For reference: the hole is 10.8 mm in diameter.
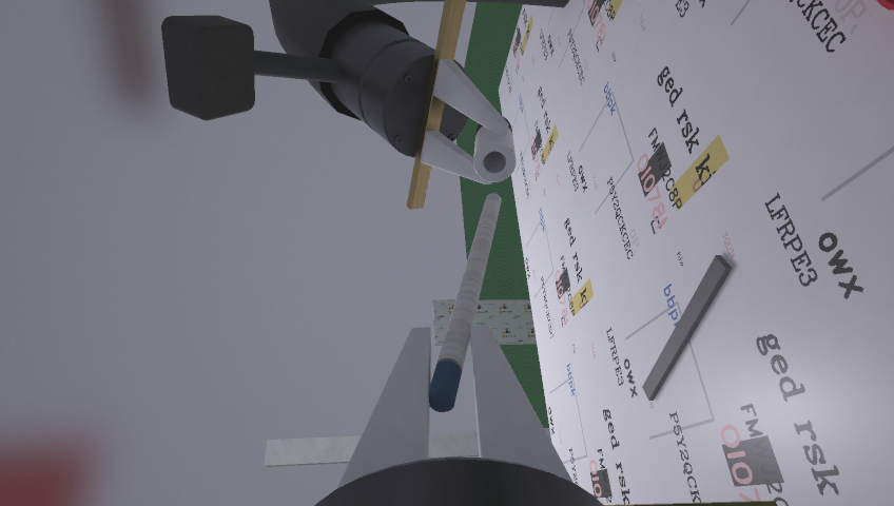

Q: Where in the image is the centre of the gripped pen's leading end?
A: (495, 192)
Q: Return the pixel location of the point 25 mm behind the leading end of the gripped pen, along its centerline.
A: (489, 215)
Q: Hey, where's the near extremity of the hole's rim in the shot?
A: (494, 151)
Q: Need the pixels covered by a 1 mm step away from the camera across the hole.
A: 2.0
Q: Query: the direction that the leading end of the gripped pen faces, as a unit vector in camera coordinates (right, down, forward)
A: [0.19, -0.52, 0.83]
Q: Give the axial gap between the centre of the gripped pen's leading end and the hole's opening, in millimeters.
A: 4.1
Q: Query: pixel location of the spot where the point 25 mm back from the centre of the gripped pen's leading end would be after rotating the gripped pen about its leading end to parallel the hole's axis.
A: (496, 215)
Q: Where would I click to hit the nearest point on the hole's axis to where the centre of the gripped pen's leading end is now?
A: (494, 166)
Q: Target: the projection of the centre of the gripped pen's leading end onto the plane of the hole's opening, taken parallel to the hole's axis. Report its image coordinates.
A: (495, 188)
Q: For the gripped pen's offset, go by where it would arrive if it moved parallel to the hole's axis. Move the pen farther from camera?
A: No
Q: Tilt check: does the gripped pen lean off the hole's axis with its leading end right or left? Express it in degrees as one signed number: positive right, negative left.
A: 6.8
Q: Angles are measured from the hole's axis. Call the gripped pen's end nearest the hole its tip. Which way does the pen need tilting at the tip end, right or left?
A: Left
